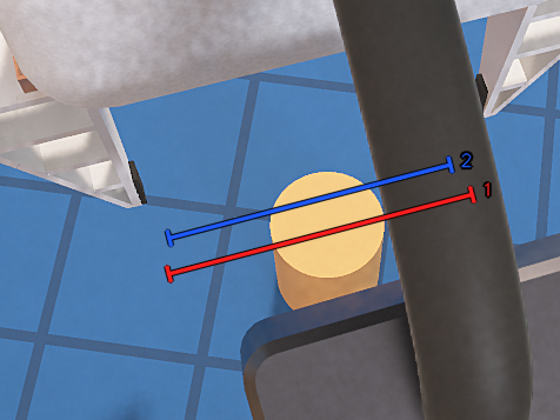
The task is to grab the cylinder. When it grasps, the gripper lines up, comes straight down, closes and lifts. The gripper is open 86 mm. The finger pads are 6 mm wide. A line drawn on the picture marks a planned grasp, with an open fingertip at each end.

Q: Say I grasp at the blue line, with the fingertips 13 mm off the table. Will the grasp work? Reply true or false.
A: false
